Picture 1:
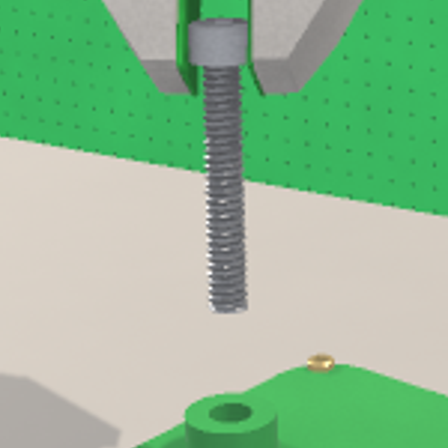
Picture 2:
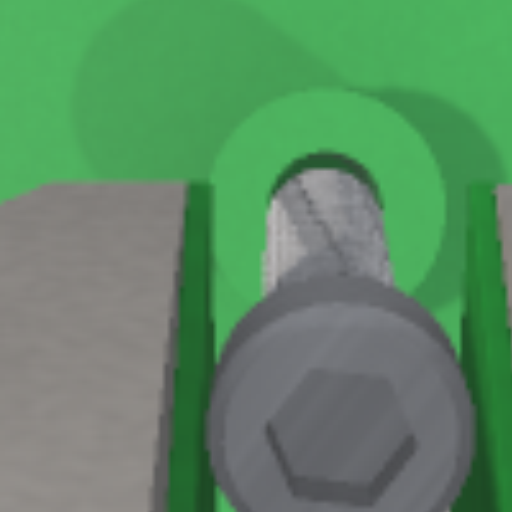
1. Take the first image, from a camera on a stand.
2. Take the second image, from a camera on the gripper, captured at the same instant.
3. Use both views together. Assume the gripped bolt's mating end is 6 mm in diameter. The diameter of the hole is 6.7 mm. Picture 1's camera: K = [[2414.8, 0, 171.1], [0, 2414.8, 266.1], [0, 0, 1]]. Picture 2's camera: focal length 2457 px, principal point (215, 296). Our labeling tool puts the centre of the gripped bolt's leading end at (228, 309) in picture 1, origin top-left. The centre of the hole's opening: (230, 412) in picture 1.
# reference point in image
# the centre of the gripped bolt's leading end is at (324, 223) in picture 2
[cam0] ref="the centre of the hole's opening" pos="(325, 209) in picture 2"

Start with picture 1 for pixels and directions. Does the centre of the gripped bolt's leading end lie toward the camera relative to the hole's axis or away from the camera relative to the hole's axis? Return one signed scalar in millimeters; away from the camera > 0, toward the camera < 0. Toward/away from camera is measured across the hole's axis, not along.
0.4
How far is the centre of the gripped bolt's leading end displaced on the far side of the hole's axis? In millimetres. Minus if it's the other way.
0.4
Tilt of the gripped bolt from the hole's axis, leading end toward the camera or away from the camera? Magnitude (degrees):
toward, 9°
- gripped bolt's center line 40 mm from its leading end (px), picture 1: (220, 39)
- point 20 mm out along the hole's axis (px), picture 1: (224, 290)
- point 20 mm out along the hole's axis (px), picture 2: (333, 215)
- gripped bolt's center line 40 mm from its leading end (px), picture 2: (339, 419)
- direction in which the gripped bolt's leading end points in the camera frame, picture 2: [0.03, -0.20, 0.98]
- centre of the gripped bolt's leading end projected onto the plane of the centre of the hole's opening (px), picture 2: (318, 217)
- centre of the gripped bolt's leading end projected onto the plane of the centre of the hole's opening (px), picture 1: (233, 411)
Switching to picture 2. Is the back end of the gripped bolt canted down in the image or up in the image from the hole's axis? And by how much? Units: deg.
down, 9°
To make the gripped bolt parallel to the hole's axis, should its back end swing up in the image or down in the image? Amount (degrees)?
up, 9°
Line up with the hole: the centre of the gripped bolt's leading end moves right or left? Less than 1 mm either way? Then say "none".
none
